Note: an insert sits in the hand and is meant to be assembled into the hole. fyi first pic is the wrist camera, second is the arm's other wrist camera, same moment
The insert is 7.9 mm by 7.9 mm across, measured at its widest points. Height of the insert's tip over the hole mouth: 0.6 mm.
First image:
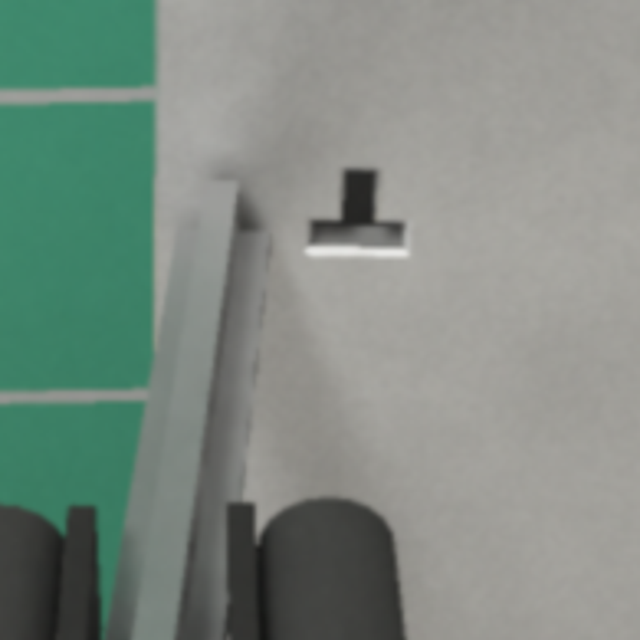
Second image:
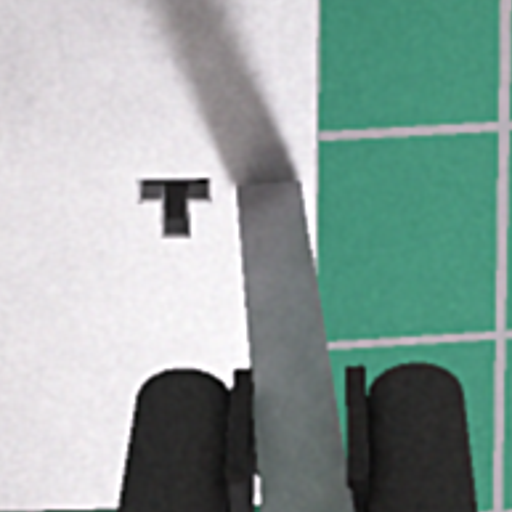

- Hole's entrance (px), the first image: (359, 212)
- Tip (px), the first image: (223, 214)
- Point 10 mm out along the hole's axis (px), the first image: (364, 285)
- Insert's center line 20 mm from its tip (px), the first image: (199, 378)
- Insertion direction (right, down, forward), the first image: [0.00, -0.49, 0.87]
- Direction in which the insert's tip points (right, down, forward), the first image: [0.07, -0.53, 0.85]
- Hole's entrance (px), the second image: (174, 208)
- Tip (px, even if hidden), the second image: (269, 209)
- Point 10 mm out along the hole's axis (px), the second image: (168, 259)
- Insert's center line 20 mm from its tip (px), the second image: (281, 308)
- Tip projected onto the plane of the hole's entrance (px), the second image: (269, 206)
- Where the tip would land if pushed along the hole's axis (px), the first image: (223, 210)
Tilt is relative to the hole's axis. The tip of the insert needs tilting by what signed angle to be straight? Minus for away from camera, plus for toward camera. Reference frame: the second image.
+3°
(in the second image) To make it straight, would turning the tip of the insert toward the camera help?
Yes
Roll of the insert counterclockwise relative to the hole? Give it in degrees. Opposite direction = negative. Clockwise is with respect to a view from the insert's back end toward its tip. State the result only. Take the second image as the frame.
2
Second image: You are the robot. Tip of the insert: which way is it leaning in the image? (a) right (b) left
b
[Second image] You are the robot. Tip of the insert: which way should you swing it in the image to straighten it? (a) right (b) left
a
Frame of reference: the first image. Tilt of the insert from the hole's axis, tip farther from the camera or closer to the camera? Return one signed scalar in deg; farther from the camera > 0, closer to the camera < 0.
-3
